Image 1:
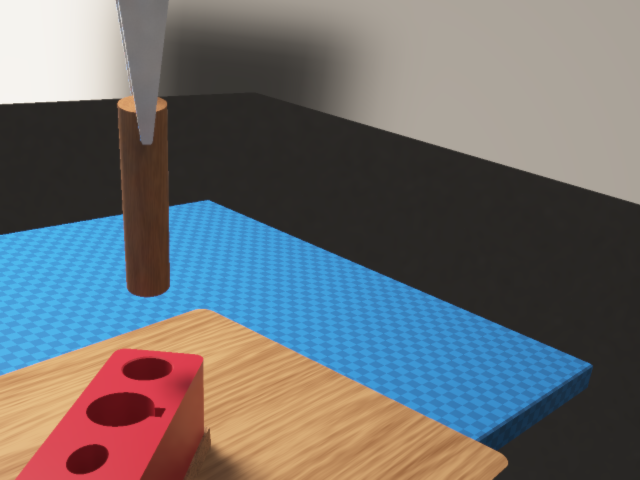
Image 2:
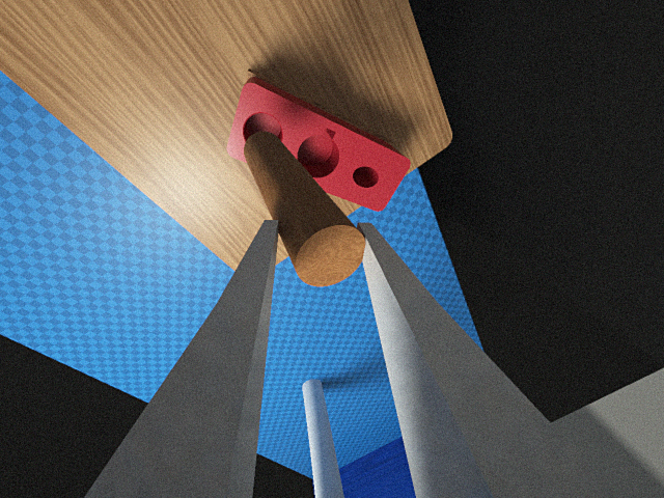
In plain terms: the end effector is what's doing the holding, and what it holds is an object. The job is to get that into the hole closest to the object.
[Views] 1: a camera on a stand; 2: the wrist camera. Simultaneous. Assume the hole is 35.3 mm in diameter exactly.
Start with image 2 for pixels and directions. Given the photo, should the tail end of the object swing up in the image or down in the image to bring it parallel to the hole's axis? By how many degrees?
Up, 2 degrees

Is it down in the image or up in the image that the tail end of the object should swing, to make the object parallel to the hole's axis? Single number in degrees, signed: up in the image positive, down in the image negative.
2

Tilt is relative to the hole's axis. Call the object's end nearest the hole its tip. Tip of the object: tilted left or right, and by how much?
Left by 12°

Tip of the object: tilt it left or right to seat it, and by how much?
Right by 12°

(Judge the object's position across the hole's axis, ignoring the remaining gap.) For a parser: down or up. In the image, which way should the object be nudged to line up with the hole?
down

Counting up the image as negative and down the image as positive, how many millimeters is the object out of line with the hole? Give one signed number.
-2.1 mm

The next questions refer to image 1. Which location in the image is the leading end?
[148, 285]

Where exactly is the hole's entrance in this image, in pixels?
[147, 368]

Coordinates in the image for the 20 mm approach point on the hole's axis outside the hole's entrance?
[146, 342]

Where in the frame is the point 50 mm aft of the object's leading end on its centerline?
[146, 222]

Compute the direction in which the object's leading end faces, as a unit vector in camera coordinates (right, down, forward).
[-0.08, 0.86, 0.50]

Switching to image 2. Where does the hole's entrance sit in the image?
[263, 133]

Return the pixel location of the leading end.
[264, 152]

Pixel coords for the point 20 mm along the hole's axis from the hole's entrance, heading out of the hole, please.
[262, 139]

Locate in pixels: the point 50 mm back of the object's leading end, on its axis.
[280, 177]

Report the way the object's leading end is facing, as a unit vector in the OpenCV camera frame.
[-0.37, -0.57, 0.74]

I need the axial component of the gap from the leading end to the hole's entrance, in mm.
64.6 mm

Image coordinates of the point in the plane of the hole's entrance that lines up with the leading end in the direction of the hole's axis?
[265, 131]

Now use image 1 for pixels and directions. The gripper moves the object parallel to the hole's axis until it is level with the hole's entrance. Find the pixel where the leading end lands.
[151, 368]
